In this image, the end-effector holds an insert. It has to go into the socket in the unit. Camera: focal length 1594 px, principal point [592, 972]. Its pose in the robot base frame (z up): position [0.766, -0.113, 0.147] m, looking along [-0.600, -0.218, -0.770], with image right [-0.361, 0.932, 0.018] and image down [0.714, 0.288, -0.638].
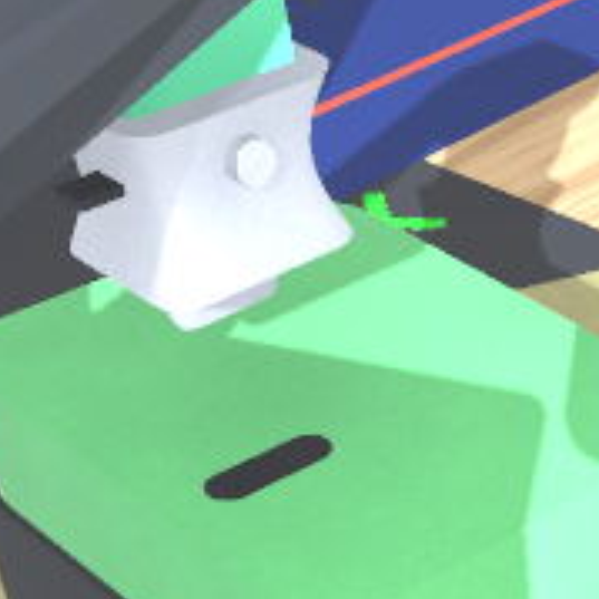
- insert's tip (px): [225, 306]
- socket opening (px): [269, 467]
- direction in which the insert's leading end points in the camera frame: [0.02, 0.64, 0.77]
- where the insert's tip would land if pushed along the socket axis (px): [242, 408]
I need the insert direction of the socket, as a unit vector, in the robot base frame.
[0.00, 0.00, -1.00]
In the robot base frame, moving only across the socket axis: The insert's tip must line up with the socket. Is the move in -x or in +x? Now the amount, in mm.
+x, 8 mm
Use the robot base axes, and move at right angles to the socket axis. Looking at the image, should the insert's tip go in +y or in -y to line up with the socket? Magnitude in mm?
+y, 7 mm
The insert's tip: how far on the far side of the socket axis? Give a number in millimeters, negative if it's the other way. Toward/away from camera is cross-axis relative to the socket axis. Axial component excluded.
+11
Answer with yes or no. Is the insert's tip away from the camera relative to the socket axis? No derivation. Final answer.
yes
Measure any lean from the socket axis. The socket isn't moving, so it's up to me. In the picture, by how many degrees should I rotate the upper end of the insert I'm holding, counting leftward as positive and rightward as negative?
-2°
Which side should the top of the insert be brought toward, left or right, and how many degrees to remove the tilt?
Right, 2°
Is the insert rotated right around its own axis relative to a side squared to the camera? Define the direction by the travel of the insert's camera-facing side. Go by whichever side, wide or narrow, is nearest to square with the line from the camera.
yes
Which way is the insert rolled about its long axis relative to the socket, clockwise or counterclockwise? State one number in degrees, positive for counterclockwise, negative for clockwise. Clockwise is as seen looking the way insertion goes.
-1
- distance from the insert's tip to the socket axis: 11 mm
